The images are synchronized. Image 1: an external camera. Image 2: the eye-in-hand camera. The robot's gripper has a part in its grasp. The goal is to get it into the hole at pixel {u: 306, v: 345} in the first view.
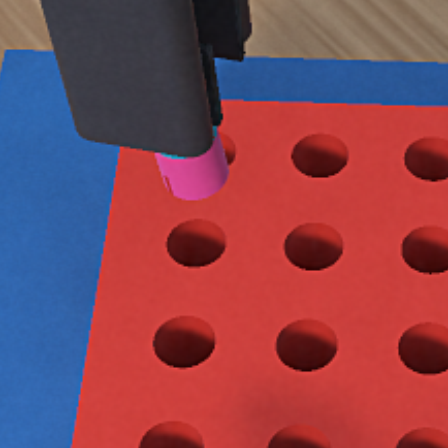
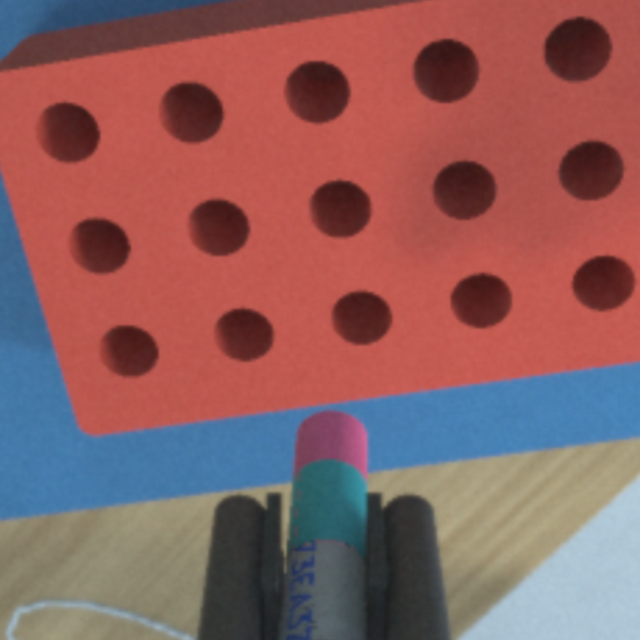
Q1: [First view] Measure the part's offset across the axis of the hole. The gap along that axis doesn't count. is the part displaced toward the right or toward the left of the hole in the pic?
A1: toward the left
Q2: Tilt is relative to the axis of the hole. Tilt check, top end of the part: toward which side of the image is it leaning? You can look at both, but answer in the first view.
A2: Left
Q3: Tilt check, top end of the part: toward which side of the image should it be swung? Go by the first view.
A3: Right
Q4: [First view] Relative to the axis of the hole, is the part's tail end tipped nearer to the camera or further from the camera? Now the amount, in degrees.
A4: further, 2°
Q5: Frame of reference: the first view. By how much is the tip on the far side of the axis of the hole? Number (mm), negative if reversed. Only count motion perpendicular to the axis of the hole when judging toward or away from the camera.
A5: 5.5
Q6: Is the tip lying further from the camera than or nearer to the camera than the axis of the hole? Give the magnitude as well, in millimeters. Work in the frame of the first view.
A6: further, 5.5 mm
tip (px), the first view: [197, 176]
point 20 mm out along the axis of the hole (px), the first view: [302, 282]
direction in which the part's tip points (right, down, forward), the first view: [0.07, 0.58, 0.81]
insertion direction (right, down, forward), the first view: [-0.03, 0.56, 0.82]
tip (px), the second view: [331, 436]
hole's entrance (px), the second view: [340, 209]
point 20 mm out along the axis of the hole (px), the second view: [336, 259]
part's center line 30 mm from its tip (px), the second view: [324, 602]
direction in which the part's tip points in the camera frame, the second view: [0.03, -0.45, 0.89]
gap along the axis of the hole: 45.1 mm
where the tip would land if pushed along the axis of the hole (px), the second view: [340, 290]
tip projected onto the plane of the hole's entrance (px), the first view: [219, 329]
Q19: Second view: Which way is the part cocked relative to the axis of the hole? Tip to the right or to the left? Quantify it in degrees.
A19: left, 1°
